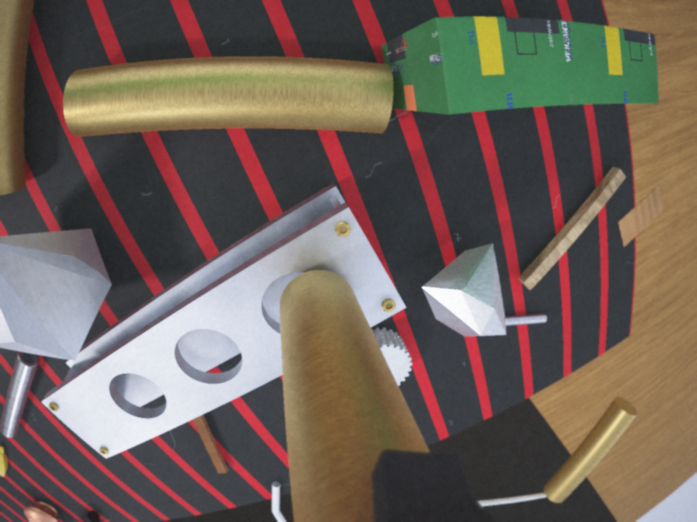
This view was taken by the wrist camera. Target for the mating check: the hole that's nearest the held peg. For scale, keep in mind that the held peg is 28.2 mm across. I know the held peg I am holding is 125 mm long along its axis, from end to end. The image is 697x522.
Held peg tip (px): x=317, y=305
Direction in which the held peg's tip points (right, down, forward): [-0.18, -0.33, 0.93]
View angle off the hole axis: 30°
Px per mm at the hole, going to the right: 2.7
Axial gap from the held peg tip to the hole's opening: 2.9 mm
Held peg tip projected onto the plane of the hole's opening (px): x=317, y=301
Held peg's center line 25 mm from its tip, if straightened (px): x=325, y=345

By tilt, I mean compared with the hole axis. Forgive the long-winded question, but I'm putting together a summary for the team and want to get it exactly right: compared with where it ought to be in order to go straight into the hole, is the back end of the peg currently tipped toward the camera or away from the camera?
Toward

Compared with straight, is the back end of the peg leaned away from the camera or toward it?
Toward the camera

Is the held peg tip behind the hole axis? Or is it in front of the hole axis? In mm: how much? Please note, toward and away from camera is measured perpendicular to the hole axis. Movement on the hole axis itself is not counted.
In front, 1.0 mm

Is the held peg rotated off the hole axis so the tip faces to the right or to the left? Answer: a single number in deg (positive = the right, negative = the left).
-1

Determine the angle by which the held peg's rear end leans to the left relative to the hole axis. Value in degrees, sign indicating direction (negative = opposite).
-1
